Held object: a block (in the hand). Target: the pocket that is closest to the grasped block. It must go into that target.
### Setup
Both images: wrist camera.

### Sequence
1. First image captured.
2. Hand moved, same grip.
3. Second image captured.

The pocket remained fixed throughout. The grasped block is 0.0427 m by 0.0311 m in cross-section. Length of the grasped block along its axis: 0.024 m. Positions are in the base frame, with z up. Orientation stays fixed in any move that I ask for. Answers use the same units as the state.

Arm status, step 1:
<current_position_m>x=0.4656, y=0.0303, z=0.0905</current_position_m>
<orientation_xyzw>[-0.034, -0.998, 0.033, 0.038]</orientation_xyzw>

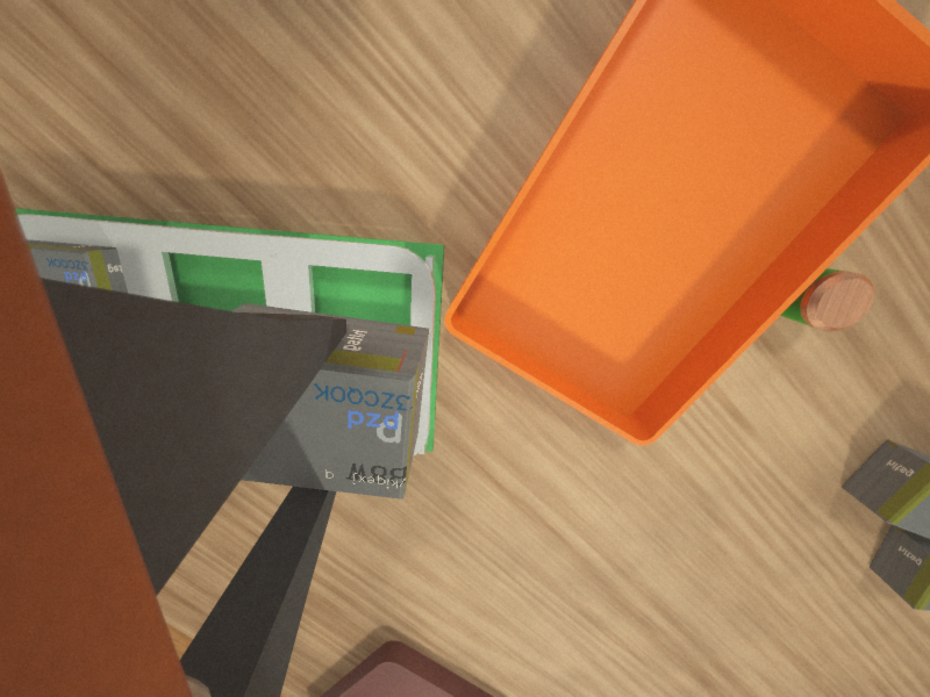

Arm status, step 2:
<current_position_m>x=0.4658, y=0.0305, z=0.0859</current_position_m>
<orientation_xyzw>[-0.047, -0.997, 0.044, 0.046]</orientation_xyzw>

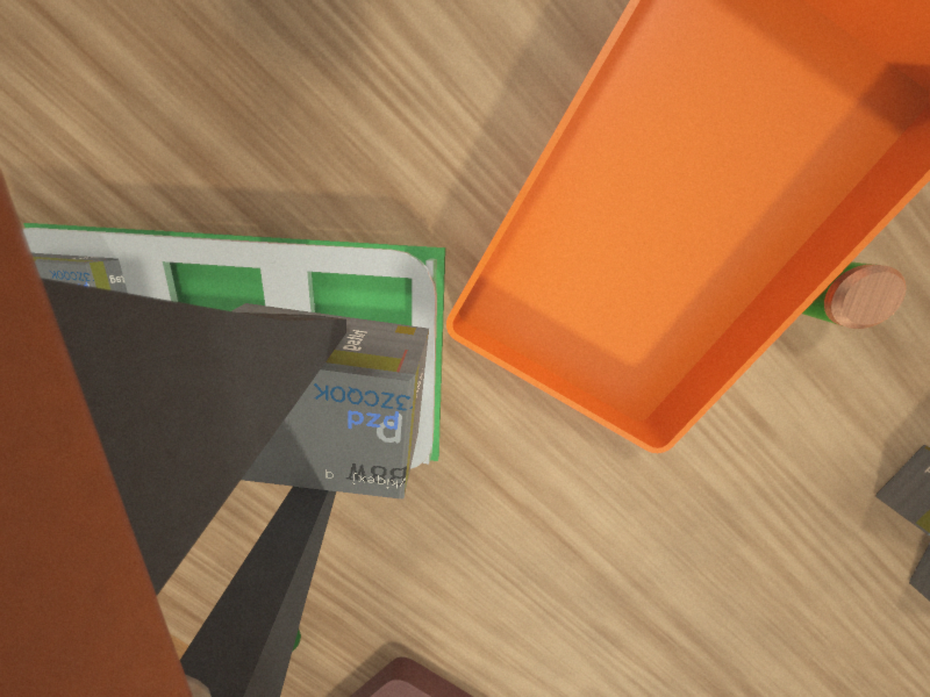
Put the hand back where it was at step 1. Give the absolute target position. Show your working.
Now at x=0.4658, y=0.0305, z=0.0859
Move by x=-0.0002, y=-0.0002, z=0.0046
x: 0.4658 - 0.0002 = 0.4656
y: 0.0305 - 0.0002 = 0.0303
z: 0.0859 + 0.0046 = 0.0905
Answer: x=0.4656, y=0.0303, z=0.0905

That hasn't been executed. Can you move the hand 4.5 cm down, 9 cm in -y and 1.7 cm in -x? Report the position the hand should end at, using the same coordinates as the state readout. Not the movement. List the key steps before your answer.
Now at x=0.4658, y=0.0305, z=0.0859
Move by x=-0.0170, y=-0.0900, z=-0.0450
x: 0.4658 - 0.0170 = 0.4488
y: 0.0305 - 0.0900 = -0.0595
z: 0.0859 - 0.0450 = 0.0409
Answer: x=0.4488, y=-0.0595, z=0.0409

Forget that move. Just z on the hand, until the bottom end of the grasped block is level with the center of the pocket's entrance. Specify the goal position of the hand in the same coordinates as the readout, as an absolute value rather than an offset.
x=0.4658, y=0.0305, z=0.0244
